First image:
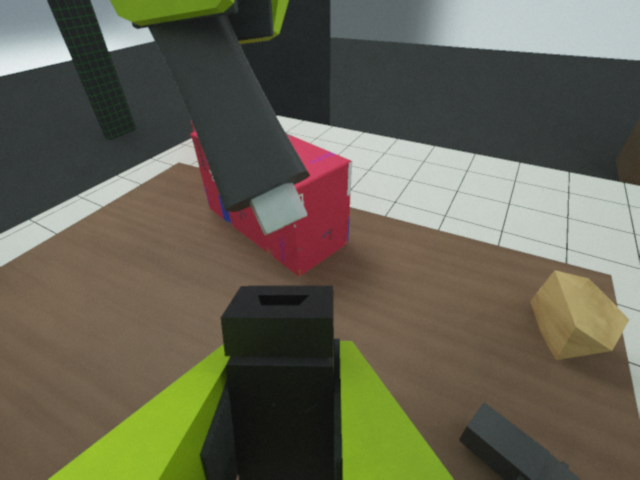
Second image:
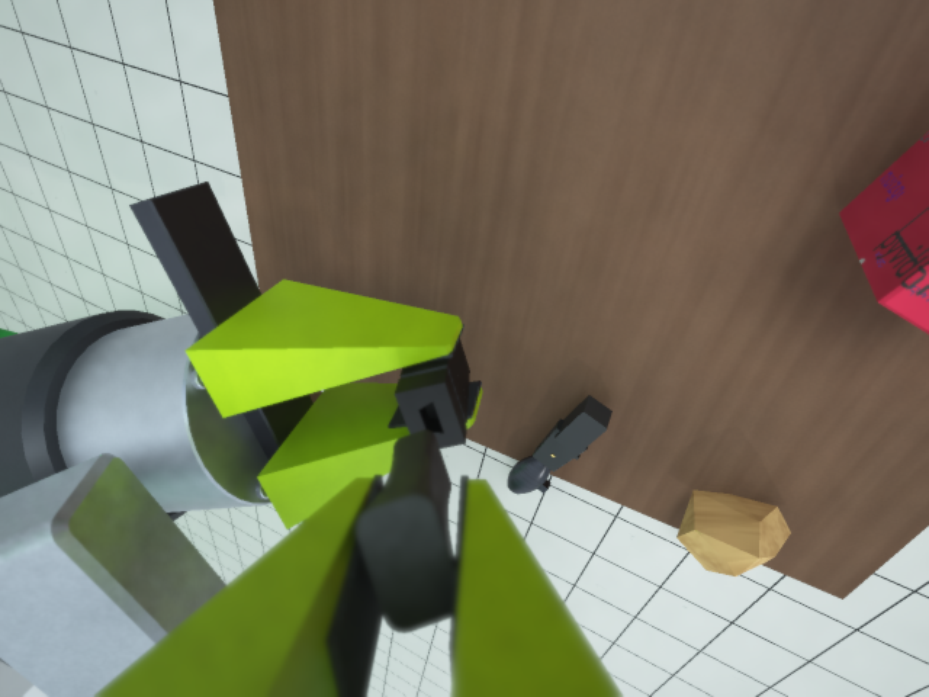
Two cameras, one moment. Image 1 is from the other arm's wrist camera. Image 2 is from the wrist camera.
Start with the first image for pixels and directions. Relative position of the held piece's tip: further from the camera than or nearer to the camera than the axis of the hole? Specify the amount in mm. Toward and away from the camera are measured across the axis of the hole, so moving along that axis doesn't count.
nearer, 0.8 mm
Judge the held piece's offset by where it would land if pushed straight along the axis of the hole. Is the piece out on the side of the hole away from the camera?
No
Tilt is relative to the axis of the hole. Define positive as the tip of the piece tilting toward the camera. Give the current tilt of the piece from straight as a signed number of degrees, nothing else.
17
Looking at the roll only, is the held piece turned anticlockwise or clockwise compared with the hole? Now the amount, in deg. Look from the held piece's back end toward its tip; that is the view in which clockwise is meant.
anticlockwise, 3°
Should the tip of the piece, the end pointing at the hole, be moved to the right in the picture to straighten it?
No
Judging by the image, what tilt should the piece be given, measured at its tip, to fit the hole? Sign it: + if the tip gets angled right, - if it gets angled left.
-22°
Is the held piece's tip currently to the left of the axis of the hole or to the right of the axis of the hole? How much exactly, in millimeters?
right, 1.1 mm
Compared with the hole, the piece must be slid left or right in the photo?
Left
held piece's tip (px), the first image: [284, 225]
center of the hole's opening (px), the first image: [281, 300]
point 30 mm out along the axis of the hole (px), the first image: [268, 87]
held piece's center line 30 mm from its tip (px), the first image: [194, 32]
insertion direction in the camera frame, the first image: [0.03, 0.96, 0.26]
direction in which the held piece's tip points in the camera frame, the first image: [0.43, 0.91, 0.01]
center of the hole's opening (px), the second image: [430, 419]
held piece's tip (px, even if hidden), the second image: [423, 460]
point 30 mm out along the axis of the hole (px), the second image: [411, 530]
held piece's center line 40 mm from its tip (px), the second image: [412, 540]
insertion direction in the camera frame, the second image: [0.06, -0.43, 0.90]
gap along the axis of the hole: 11.8 mm
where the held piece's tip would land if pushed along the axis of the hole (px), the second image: [429, 424]
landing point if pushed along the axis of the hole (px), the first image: [289, 301]
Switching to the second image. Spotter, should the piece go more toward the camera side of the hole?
Yes
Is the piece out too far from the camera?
Yes
